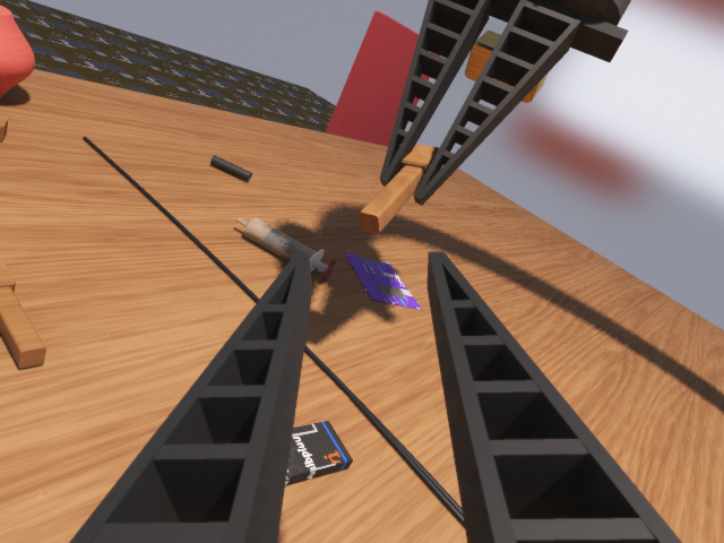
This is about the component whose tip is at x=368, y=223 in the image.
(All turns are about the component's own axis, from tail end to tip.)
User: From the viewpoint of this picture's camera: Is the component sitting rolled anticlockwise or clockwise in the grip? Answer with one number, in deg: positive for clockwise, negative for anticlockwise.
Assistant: -17

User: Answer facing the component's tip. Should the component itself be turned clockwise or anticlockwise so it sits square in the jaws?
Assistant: Clockwise
